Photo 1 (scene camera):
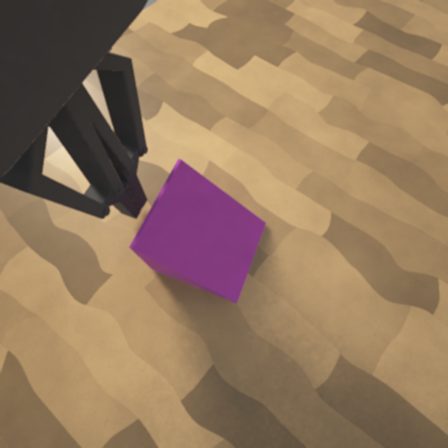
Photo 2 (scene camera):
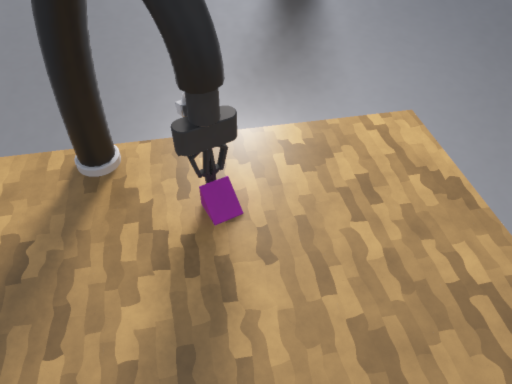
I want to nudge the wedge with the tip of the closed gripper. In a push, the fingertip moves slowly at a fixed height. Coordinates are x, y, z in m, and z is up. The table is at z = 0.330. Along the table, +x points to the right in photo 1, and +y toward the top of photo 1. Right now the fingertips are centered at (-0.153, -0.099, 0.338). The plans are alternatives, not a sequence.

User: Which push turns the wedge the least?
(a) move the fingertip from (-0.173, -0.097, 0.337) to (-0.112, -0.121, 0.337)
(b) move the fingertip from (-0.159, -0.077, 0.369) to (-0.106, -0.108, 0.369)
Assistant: (a)

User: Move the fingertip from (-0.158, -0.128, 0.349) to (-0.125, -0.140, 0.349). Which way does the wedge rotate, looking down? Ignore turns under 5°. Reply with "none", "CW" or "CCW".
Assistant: CCW

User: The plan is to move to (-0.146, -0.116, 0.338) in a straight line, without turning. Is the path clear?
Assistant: Yes

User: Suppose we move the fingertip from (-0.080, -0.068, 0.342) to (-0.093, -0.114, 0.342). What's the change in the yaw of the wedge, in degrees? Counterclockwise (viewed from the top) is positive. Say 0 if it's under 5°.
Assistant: -8

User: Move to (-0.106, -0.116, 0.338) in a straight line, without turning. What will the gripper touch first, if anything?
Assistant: The wedge
